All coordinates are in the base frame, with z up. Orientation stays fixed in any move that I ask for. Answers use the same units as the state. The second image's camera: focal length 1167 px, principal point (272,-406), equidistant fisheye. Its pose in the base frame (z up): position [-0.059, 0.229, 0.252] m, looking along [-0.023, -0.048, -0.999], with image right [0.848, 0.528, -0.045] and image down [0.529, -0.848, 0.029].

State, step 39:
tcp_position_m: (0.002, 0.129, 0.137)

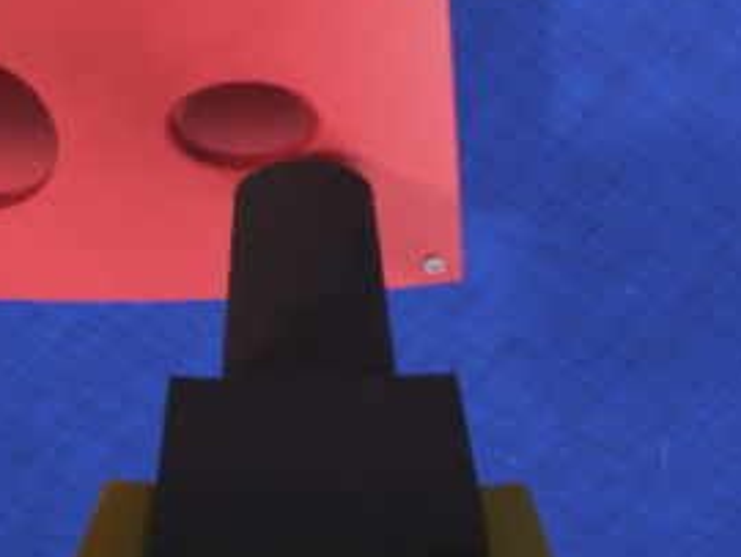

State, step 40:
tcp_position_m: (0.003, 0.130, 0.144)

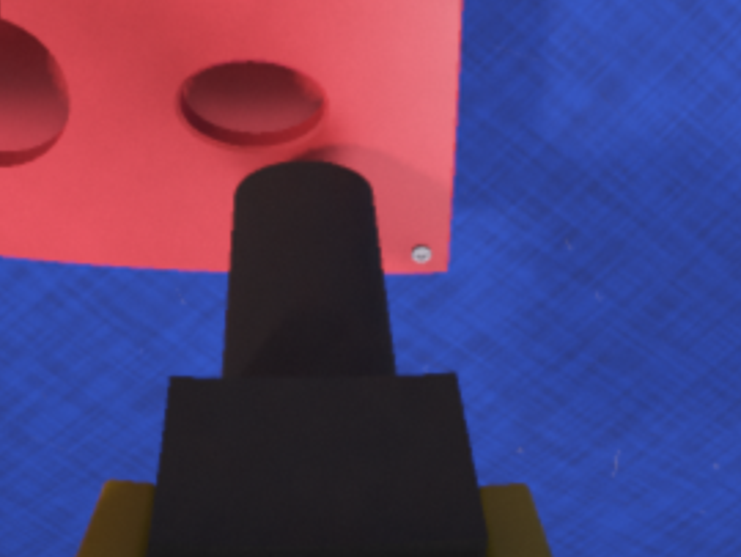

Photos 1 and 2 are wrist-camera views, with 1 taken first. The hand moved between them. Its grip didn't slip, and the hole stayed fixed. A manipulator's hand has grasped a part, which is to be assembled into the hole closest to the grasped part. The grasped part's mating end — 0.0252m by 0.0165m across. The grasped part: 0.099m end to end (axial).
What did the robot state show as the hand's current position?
(0.003, 0.130, 0.144)
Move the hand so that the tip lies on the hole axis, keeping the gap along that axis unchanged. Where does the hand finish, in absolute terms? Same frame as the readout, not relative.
(-0.012, 0.135, 0.144)
